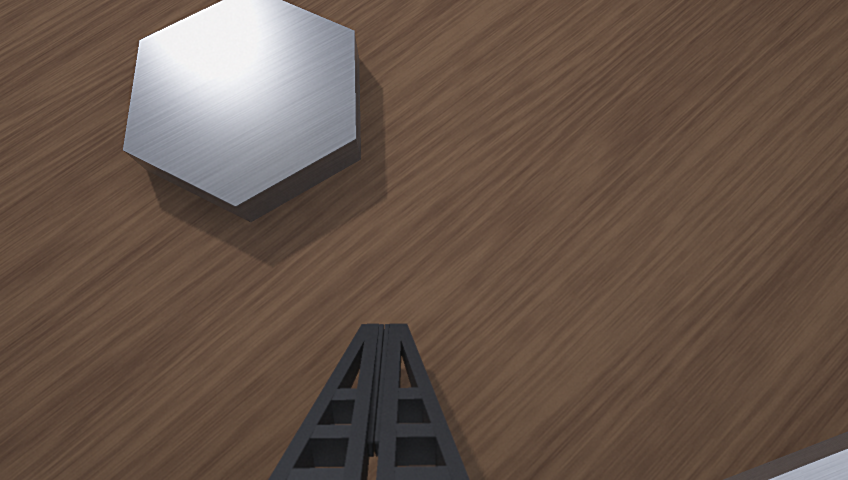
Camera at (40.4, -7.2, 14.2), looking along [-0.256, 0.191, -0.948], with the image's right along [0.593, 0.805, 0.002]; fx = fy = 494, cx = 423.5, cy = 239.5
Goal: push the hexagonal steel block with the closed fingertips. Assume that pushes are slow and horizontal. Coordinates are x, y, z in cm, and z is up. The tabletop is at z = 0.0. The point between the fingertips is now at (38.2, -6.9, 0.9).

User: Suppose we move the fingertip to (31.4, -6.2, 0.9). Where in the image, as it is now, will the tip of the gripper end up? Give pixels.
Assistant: (276, 136)

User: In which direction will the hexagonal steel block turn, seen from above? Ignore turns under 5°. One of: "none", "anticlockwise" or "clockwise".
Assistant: none
